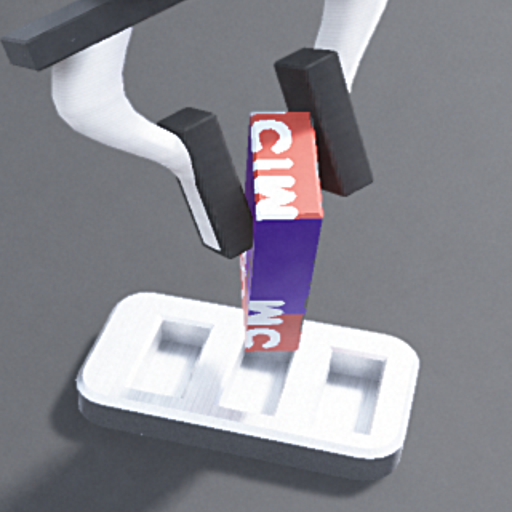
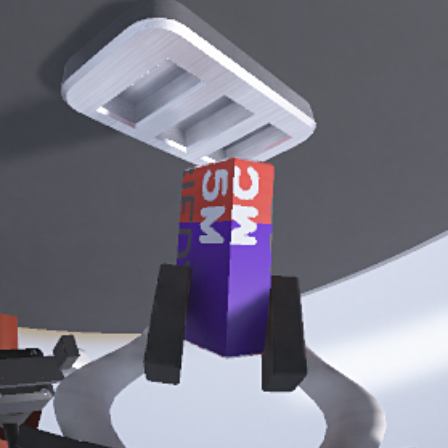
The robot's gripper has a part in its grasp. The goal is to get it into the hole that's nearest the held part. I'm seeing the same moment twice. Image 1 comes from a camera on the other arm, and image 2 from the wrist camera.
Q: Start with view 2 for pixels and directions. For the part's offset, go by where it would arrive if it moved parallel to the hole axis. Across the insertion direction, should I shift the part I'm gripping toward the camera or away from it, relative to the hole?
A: I should shift it away from the camera.
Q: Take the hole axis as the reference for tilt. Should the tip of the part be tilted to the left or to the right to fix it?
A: The tip should be tilted to the left.
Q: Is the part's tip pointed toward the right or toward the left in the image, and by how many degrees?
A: Toward the right, 12°
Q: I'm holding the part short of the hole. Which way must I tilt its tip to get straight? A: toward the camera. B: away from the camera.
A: B
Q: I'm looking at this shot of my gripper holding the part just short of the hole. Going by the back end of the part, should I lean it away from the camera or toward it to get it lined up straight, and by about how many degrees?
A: Toward the camera, 15°
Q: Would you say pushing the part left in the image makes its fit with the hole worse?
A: No
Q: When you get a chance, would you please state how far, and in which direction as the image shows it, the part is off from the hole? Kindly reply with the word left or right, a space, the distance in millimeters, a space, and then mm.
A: right 5.2 mm
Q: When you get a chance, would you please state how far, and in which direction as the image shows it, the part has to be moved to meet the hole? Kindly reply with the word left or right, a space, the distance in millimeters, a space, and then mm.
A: left 5.2 mm
